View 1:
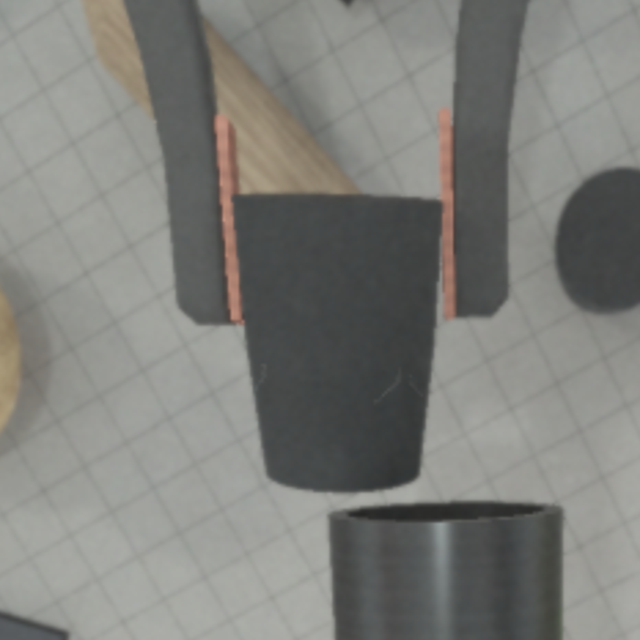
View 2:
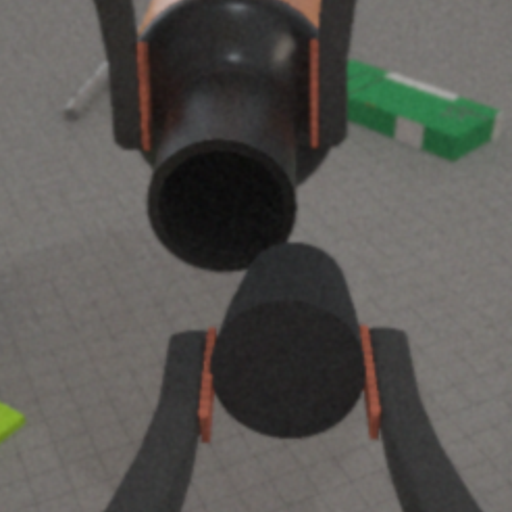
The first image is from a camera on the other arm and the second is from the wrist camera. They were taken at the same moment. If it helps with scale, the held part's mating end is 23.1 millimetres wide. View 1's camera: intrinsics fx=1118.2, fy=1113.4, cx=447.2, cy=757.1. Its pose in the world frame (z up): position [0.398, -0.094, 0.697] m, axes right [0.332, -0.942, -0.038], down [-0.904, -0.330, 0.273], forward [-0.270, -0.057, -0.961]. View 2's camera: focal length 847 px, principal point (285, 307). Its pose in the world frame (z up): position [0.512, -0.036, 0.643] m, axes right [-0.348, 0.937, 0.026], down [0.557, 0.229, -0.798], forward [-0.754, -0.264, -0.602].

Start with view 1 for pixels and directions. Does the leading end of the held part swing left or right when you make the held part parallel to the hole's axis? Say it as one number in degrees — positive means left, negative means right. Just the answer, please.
-2.3

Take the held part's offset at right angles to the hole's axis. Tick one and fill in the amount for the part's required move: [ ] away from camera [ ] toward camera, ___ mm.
Toward camera, 16 mm

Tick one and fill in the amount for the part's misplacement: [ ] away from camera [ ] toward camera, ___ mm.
Away from camera, 16 mm

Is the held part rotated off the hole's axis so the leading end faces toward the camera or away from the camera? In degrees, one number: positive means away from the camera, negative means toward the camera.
11.5

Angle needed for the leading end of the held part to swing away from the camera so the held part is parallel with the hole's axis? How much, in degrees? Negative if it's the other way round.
-11.5
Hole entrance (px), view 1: (445, 510)
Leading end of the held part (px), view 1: (343, 472)
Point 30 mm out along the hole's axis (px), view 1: (438, 231)
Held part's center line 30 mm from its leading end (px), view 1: (338, 216)
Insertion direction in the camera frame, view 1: [0.02, 0.95, 0.30]
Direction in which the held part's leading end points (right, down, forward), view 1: [-0.03, 0.88, 0.48]
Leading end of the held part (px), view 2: (294, 291)
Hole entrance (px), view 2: (221, 209)
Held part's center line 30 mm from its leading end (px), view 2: (288, 366)
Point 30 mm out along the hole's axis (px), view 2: (211, 303)
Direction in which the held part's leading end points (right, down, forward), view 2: [0.05, -0.41, 0.91]
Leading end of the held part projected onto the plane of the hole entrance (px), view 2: (294, 280)
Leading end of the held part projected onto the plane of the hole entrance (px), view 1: (344, 502)
